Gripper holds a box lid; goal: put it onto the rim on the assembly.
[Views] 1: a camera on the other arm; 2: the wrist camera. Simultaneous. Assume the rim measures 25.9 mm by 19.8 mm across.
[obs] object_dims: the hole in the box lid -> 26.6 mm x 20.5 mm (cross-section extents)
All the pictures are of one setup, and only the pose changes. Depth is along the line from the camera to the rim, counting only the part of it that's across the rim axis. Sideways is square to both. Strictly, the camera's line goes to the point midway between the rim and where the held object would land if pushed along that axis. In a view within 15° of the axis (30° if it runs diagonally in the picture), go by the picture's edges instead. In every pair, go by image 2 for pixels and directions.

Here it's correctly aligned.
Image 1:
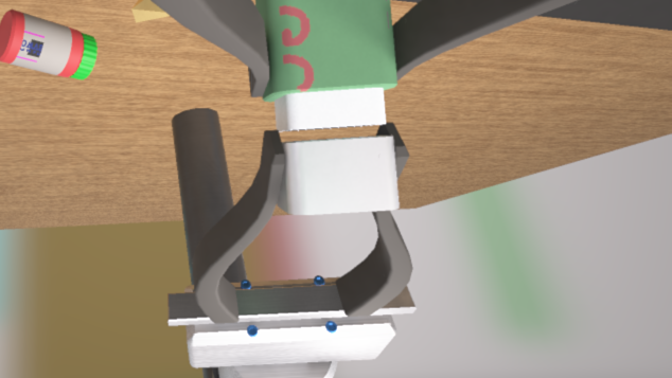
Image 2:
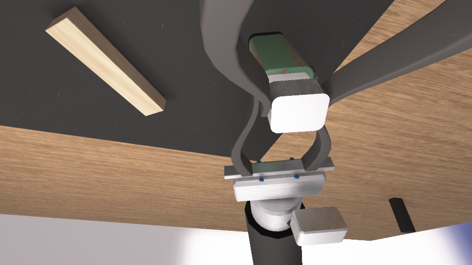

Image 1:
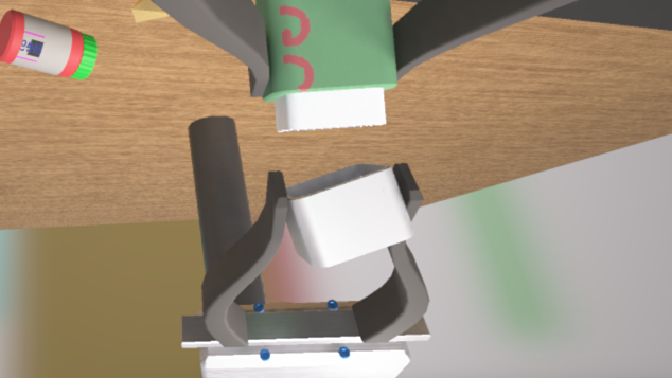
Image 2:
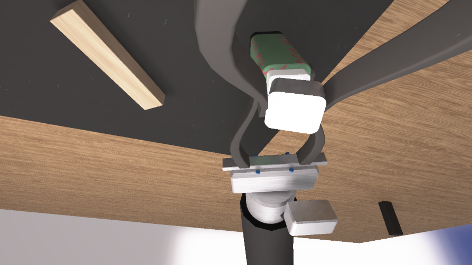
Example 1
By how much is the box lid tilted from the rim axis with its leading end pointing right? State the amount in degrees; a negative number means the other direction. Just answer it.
13
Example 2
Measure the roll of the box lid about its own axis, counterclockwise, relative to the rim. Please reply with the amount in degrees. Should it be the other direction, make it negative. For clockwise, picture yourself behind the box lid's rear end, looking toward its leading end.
-2
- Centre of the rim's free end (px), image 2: [288, 89]

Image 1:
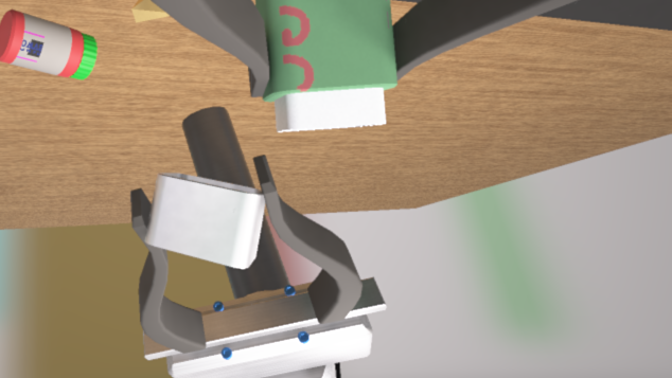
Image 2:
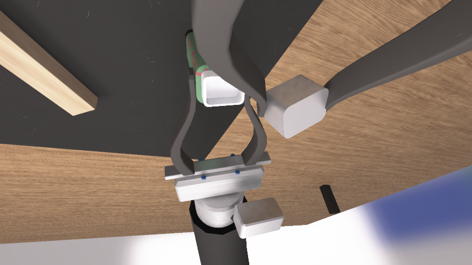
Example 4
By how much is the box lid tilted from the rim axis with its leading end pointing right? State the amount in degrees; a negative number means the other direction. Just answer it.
-11
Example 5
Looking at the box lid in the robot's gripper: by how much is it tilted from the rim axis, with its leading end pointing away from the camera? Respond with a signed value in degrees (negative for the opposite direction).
-9
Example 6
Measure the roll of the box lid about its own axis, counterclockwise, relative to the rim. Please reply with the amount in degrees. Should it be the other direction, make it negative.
16
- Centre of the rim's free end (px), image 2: [224, 91]

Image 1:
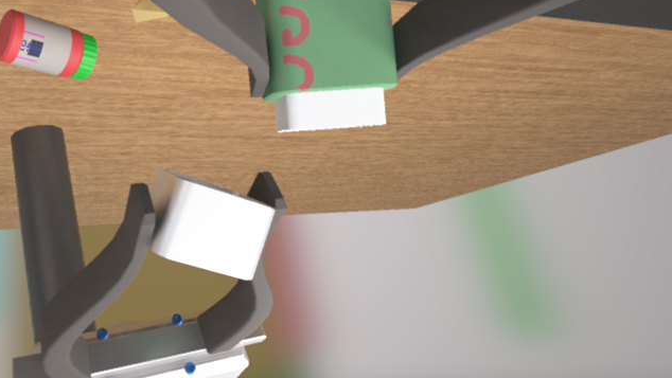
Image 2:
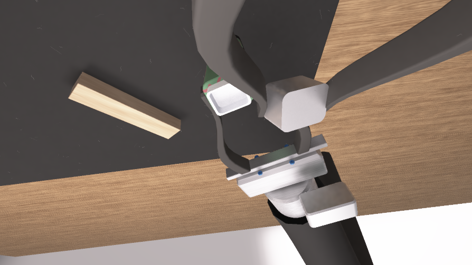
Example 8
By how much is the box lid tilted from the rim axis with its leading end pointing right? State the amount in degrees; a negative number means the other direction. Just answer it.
-23
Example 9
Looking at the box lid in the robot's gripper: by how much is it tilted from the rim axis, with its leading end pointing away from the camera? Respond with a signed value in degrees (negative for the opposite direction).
2
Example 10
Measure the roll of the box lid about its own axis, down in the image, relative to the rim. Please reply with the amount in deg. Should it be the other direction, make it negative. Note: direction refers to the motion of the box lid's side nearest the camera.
-20
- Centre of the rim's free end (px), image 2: [229, 98]
